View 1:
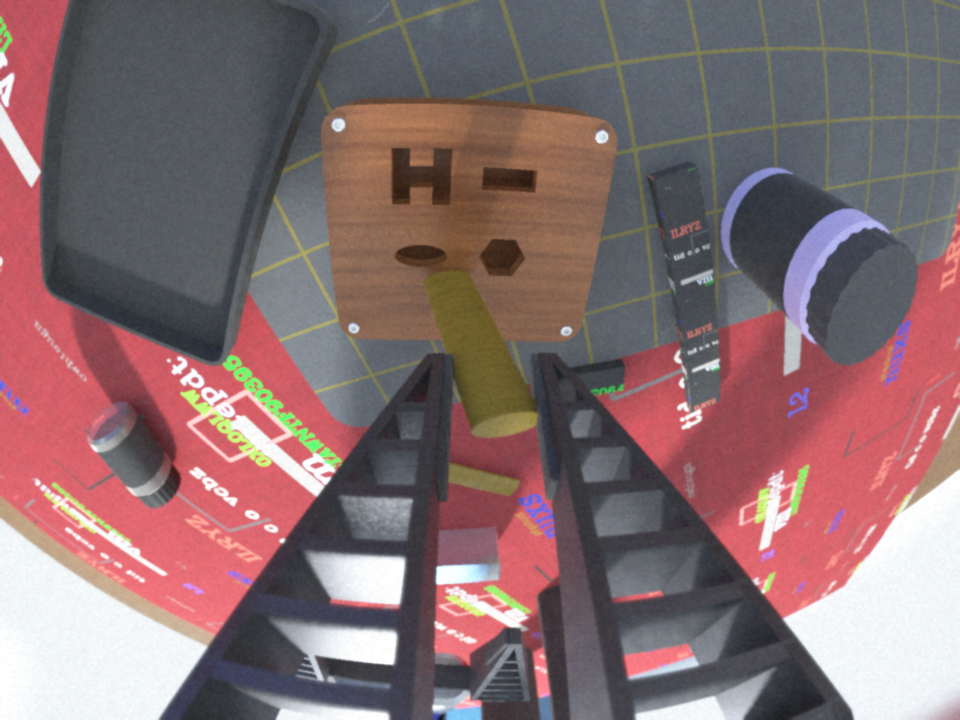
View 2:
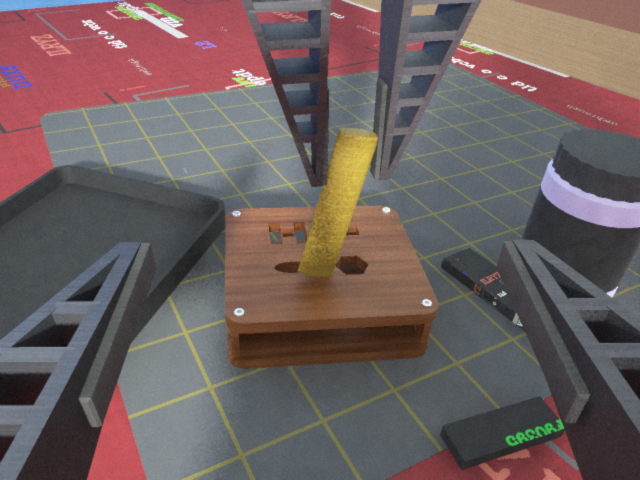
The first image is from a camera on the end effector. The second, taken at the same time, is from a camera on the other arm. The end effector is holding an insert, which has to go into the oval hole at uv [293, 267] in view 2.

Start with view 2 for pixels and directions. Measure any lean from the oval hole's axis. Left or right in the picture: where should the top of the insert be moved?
Left
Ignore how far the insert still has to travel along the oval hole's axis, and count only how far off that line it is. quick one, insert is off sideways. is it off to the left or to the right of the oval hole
to the right
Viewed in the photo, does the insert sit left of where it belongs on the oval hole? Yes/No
No
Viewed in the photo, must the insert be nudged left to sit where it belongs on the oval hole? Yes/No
Yes
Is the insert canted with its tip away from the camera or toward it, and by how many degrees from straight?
Tip toward the camera, 2°
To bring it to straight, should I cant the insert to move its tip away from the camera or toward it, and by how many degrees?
Tip away from the camera, 2°
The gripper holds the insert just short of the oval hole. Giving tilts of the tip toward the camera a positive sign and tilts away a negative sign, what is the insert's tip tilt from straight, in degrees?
+2°
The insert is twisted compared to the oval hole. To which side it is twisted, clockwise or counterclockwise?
Counterclockwise
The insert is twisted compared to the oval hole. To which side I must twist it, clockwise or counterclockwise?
Clockwise
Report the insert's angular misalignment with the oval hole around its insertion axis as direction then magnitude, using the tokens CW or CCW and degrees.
CCW 4
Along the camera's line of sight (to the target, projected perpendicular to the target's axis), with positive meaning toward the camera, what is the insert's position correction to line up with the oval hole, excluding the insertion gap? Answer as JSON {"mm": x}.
{"mm": -5.7}
